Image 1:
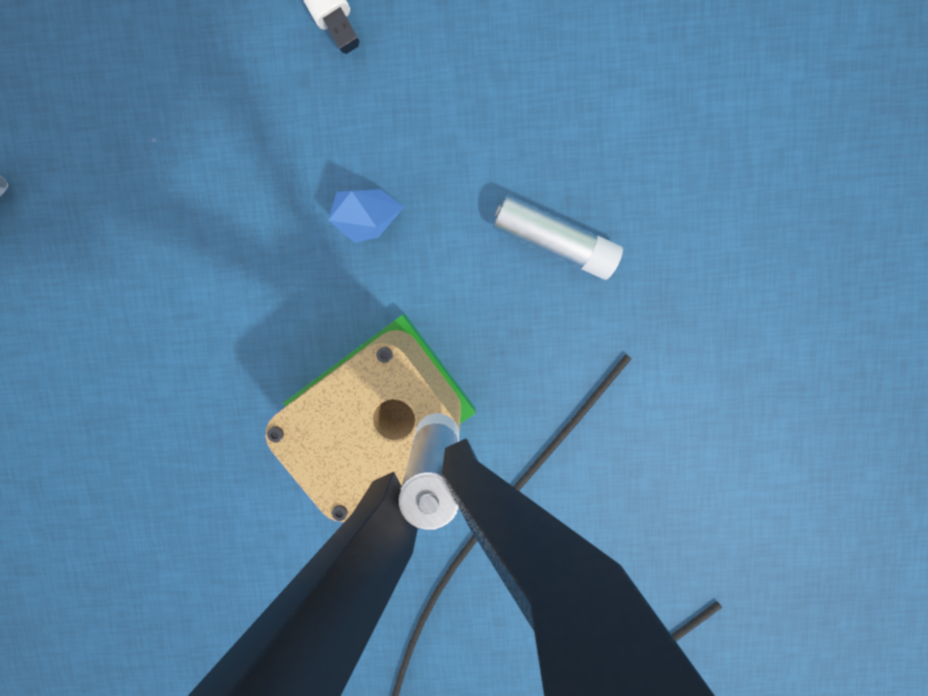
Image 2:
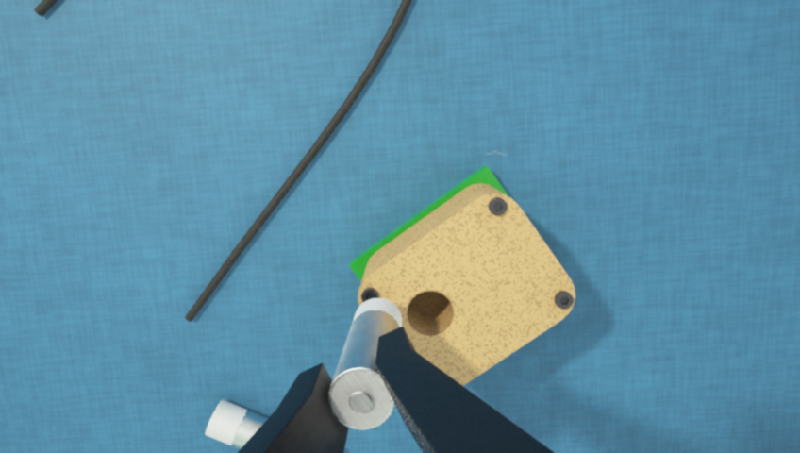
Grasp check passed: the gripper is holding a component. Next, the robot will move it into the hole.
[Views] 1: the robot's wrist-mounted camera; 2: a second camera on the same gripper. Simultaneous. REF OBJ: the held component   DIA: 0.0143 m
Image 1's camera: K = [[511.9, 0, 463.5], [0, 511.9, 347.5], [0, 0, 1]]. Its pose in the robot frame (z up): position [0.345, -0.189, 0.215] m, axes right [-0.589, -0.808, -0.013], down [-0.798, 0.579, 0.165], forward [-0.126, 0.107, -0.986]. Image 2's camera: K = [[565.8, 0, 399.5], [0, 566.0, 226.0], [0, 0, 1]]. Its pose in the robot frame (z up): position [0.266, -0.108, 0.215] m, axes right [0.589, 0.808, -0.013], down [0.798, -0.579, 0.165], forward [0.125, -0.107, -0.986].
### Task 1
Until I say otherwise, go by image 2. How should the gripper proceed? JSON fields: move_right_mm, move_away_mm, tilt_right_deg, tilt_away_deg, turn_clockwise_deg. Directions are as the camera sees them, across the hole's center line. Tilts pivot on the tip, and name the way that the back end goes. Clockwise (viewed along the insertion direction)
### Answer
{"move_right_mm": 16.0, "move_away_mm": 1.2, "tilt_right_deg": 1, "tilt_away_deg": -1, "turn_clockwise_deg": 0}

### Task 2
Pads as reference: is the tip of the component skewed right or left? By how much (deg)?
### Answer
Right, 1°
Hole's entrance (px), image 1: (393, 420)
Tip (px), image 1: (437, 433)
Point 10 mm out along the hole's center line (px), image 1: (389, 429)
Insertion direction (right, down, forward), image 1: [0.01, -0.17, 0.99]
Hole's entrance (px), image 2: (430, 314)
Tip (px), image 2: (378, 320)
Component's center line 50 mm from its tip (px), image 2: (361, 400)
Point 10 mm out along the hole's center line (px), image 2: (431, 324)
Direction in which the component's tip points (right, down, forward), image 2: [0.04, -0.17, 0.98]
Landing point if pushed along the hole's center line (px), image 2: (379, 309)
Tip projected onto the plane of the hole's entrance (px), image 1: (439, 424)
